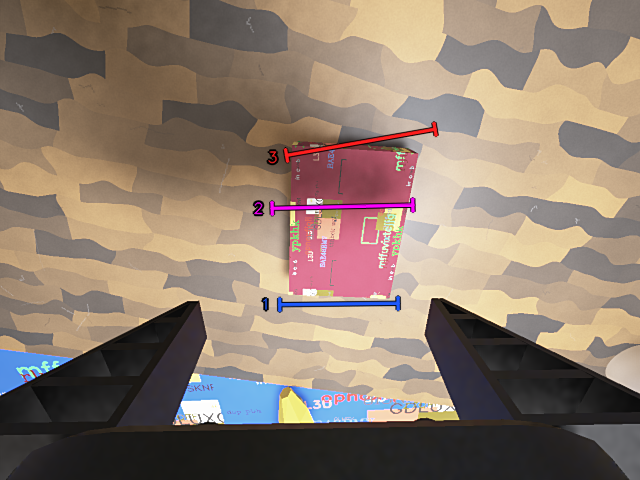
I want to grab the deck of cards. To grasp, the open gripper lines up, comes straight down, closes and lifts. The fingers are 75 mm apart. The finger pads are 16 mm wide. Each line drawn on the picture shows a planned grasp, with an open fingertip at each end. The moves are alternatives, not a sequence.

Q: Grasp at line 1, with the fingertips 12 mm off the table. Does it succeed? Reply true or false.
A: false

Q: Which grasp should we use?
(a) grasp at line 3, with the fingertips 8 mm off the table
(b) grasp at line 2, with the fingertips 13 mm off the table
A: (b)
